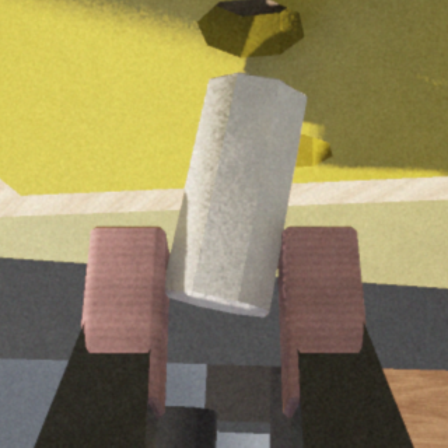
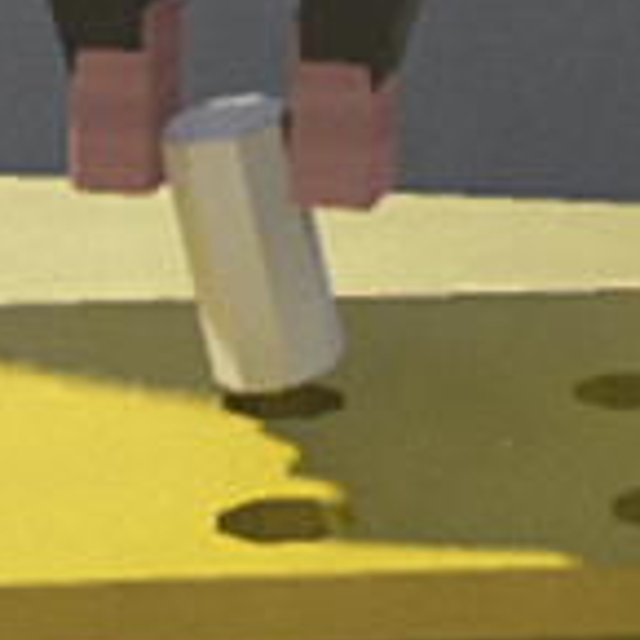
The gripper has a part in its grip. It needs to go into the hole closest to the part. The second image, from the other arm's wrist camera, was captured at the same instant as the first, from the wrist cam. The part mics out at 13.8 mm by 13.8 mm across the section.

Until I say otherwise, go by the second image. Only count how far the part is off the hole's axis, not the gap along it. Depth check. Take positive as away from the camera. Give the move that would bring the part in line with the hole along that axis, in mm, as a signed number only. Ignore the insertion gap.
+6.8
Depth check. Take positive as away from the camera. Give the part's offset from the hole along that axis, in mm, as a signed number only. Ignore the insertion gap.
-6.8
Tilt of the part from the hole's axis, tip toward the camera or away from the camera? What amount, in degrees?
Away, 6°
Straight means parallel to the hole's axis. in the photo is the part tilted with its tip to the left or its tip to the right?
right
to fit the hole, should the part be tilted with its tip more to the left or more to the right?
left
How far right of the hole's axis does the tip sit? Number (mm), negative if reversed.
-0.2
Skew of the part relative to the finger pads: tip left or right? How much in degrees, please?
Right, 11°
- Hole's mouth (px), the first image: (251, 29)
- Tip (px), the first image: (258, 93)
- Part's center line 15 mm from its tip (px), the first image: (237, 194)
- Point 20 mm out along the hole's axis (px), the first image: (246, 162)
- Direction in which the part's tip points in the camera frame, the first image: [0.20, -0.92, 0.33]
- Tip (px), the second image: (280, 366)
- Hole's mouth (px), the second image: (283, 401)
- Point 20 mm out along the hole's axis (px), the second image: (278, 232)
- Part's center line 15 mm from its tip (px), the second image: (252, 243)
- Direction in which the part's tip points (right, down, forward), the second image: [0.20, 0.92, 0.33]
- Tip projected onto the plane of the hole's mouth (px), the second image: (282, 419)
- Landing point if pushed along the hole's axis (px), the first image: (258, 55)
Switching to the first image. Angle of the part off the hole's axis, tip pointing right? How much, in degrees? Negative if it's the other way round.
9
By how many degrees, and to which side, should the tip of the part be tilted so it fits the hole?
9° to the left
